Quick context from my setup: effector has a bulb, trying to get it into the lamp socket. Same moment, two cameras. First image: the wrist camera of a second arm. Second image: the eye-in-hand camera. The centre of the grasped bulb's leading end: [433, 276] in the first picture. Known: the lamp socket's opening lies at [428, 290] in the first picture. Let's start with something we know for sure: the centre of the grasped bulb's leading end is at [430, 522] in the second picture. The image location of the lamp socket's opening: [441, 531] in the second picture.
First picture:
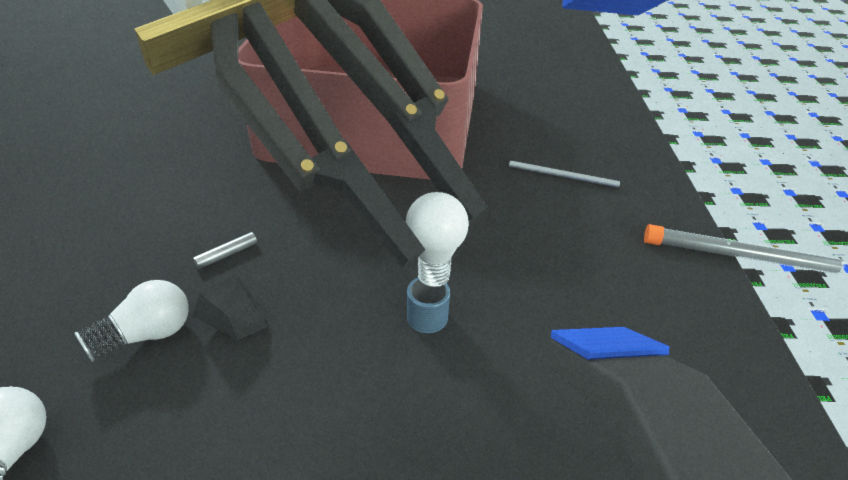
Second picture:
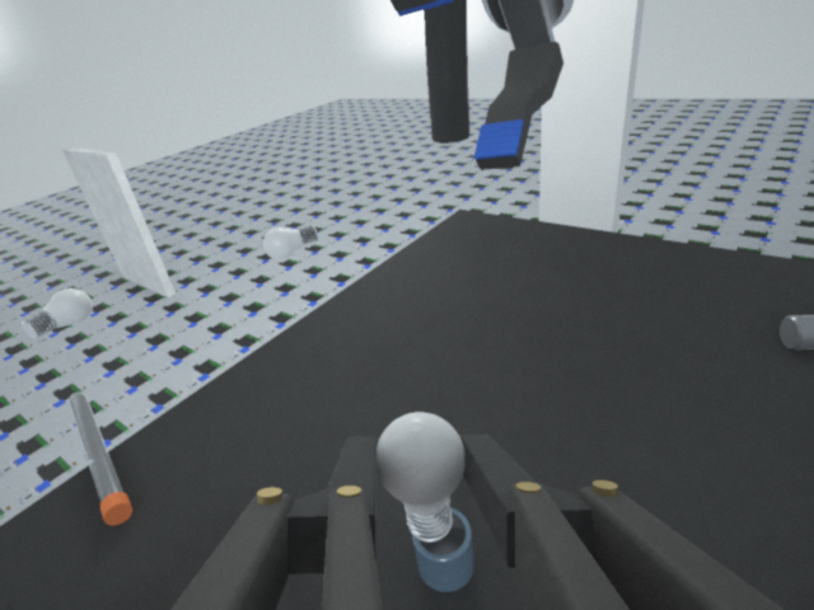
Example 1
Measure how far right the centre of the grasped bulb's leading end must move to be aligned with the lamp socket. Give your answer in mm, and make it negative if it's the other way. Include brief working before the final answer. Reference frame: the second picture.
Lower end at [430, 522], lamp socket at [441, 531]
Gap along the axis ≈ 6.4 mm
Pushed straight in, it lands at [431, 534]
Its miss has a component of 9.9 px left
Scale that way ≈ 3.14 px/mm
Offset = 9.9 / 3.14 = 3.2 mm
Answer: 3.2
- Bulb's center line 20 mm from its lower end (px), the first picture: [435, 241]
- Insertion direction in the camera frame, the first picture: [-0.04, 0.74, 0.67]
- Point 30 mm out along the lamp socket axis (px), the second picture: [433, 469]
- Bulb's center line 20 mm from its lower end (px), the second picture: [423, 480]
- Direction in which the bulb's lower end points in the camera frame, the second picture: [0.13, 0.84, 0.53]
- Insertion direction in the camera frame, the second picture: [0.13, 0.84, 0.53]
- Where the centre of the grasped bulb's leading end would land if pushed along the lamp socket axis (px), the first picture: [433, 286]
